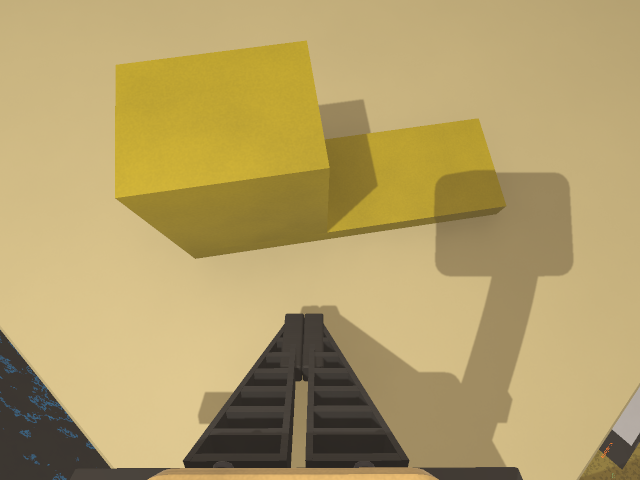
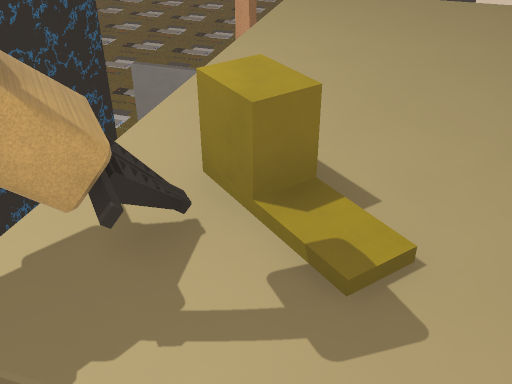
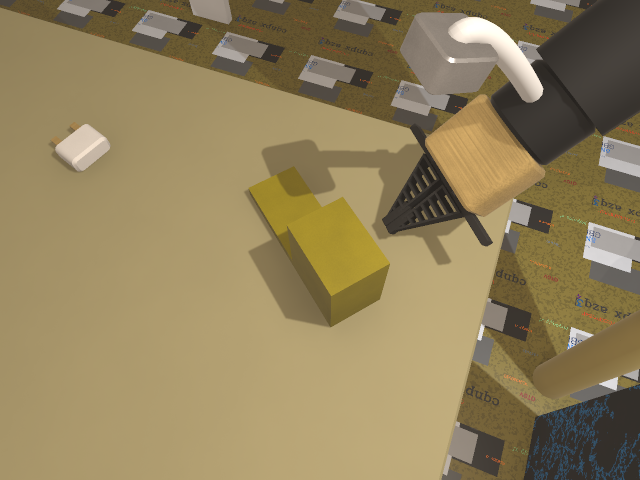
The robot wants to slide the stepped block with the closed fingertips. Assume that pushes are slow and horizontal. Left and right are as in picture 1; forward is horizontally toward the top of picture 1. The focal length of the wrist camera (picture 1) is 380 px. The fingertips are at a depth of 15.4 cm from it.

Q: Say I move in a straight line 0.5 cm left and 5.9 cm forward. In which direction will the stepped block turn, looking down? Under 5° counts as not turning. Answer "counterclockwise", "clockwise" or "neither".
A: counterclockwise

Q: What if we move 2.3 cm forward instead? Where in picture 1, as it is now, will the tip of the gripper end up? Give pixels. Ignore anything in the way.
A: (305, 264)

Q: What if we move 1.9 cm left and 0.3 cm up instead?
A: (256, 319)

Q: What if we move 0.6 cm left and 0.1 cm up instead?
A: (290, 319)

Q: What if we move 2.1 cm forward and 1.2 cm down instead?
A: (306, 274)
